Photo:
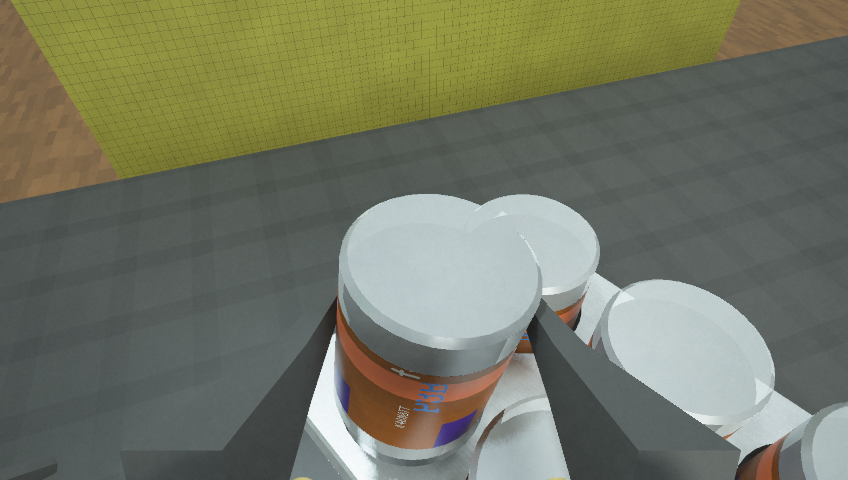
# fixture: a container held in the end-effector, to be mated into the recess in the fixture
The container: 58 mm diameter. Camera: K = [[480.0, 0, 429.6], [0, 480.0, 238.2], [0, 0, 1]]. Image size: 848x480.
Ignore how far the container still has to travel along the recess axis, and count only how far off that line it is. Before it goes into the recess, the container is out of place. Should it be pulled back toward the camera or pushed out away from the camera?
Pushed out
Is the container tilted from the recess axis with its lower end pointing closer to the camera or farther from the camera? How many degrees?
Closer, 1°
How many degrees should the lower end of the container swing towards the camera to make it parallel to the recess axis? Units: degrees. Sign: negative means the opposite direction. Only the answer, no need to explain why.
-1
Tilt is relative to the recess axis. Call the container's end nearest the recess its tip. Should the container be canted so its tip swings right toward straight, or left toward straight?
Right
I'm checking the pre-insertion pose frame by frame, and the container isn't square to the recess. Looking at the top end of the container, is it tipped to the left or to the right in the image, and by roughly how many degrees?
To the right, about 10°
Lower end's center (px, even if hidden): (409, 384)
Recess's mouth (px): (412, 389)
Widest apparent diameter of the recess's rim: 147 px
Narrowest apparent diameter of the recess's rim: 138 px
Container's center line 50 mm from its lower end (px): (430, 307)
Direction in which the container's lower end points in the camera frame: [-0.16, 0.70, 0.69]
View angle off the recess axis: 26°
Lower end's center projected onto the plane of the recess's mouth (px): (410, 403)
